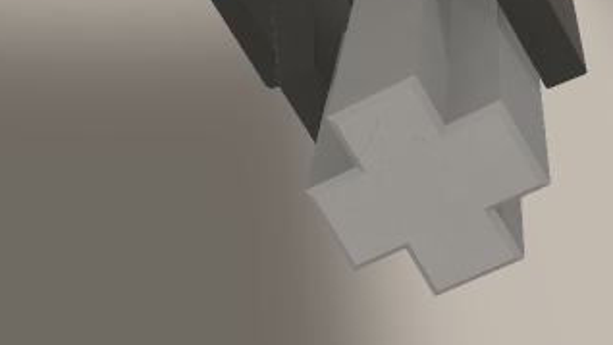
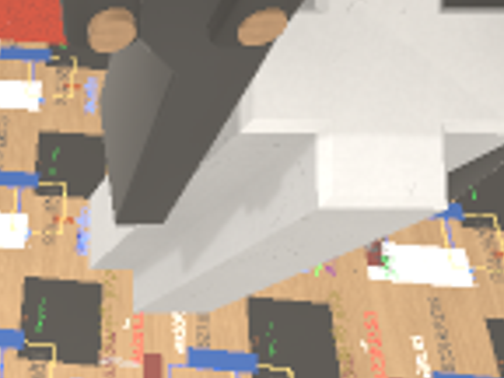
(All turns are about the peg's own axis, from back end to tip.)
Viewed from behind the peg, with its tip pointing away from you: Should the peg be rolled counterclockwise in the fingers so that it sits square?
yes
